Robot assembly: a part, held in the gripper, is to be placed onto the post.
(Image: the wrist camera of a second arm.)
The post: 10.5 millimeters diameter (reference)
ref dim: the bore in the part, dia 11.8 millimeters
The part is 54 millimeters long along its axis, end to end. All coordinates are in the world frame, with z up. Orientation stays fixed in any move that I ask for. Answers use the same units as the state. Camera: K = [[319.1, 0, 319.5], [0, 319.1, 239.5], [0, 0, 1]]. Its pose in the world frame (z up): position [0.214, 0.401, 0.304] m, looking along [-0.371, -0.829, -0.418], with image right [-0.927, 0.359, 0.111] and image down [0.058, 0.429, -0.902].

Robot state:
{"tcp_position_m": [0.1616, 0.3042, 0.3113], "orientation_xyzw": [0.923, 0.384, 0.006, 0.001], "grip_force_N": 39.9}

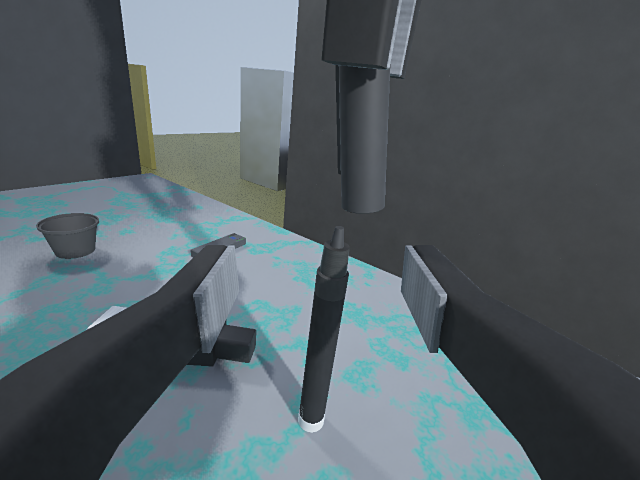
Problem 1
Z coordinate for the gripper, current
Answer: 0.3113

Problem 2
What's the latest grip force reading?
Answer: 39.9 N
